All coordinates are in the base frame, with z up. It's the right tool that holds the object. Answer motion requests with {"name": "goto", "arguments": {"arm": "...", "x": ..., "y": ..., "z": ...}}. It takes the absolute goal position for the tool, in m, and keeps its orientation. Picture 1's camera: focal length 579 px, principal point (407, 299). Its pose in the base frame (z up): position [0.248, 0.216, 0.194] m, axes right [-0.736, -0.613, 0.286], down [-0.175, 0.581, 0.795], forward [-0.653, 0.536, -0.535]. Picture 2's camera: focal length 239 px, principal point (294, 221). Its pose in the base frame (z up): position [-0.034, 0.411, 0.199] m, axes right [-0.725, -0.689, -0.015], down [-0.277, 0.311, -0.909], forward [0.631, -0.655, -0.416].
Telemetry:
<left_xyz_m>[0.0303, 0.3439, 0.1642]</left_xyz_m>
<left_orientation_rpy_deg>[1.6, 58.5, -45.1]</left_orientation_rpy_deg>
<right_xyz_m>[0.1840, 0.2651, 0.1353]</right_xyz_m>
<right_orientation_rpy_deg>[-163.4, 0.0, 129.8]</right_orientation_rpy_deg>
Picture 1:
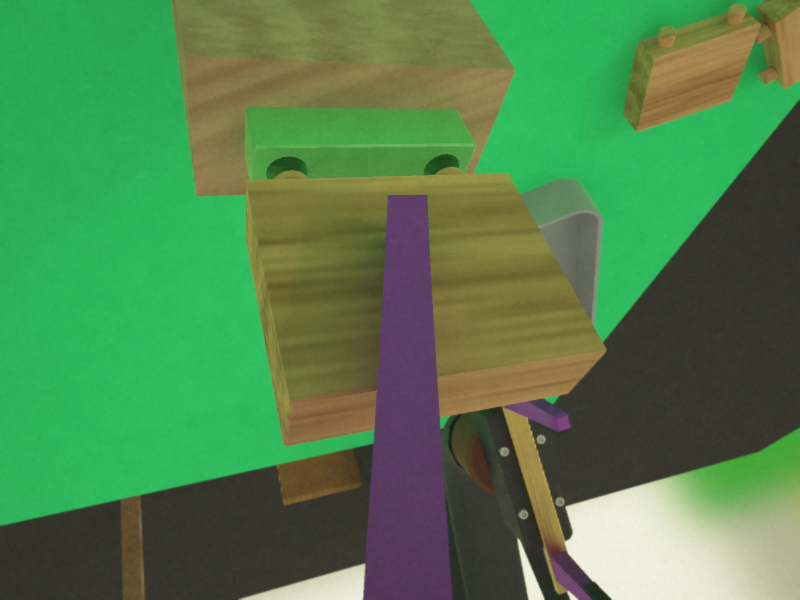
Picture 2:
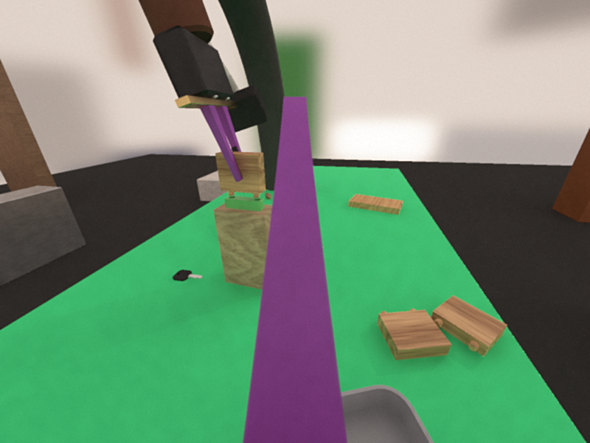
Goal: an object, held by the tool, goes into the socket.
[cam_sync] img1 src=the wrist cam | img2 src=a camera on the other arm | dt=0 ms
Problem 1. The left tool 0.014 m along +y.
{"name": "goto", "arguments": {"arm": "left", "x": 0.0303, "y": 0.3579, "z": 0.1642}}
